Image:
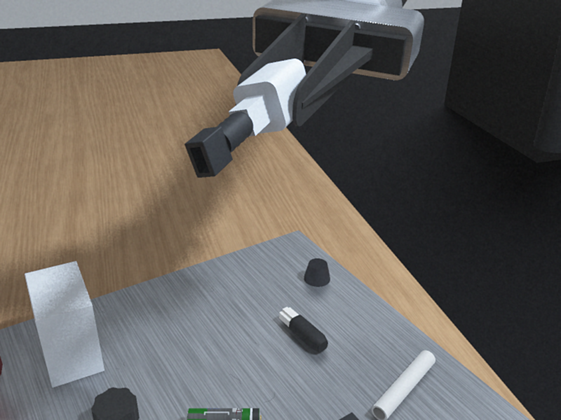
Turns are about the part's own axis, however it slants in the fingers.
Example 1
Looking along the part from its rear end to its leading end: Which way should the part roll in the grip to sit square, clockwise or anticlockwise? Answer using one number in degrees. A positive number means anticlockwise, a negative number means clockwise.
+19.7
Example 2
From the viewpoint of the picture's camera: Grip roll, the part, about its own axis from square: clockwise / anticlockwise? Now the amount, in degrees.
19.7° anticlockwise
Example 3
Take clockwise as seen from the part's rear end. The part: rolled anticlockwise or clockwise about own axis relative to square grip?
Clockwise
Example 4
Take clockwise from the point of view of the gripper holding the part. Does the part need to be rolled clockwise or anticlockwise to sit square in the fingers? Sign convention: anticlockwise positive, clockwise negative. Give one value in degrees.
+19.7
